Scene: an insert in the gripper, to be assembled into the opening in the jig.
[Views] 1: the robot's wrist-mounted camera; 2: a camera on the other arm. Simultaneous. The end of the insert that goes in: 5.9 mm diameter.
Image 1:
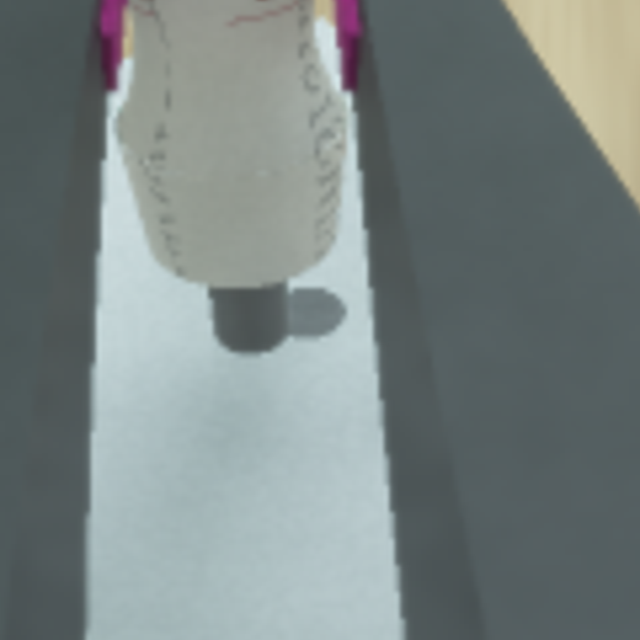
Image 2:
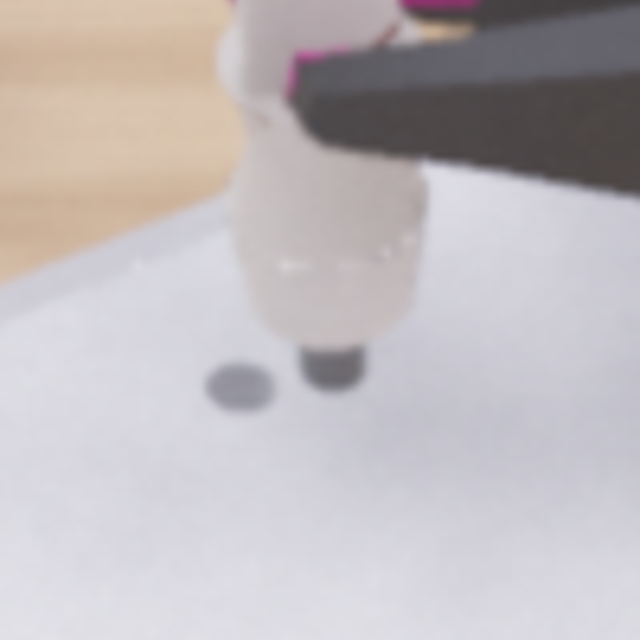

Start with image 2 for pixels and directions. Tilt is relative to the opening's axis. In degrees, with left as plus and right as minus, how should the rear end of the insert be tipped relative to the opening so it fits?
-5°
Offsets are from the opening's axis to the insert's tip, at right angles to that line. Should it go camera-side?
No.
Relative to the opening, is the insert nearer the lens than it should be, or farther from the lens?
Nearer
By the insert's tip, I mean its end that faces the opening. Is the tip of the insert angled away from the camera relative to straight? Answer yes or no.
yes
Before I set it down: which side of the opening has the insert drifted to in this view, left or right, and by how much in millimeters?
Right, 7.7 millimeters
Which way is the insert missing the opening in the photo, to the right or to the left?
It's missing it to the right.
